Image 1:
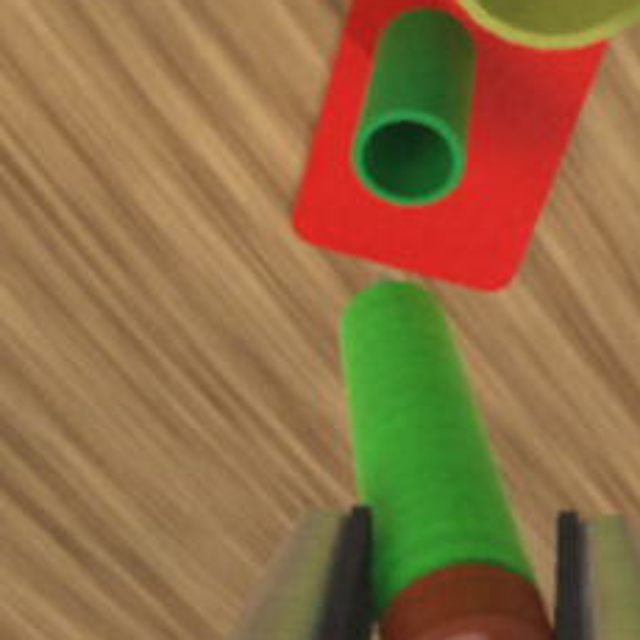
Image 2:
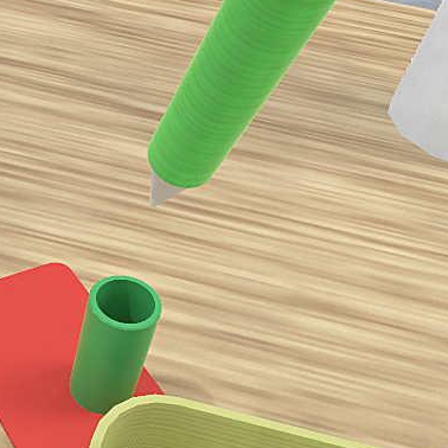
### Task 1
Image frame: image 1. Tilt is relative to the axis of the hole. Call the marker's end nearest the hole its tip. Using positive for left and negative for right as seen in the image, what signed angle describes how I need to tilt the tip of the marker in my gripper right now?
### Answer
-8.1°
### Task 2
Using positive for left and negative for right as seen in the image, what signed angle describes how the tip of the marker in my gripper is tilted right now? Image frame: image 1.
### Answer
8.1°
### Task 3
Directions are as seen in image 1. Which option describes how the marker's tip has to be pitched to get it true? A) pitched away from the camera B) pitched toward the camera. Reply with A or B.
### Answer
B
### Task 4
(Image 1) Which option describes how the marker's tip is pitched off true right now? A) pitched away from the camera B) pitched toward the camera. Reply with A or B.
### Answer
A
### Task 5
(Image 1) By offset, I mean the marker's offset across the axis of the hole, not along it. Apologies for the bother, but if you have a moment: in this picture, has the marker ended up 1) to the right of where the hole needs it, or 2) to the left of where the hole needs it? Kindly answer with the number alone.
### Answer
2
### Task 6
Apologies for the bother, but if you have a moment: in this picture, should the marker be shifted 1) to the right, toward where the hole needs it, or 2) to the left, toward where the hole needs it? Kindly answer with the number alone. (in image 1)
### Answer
1
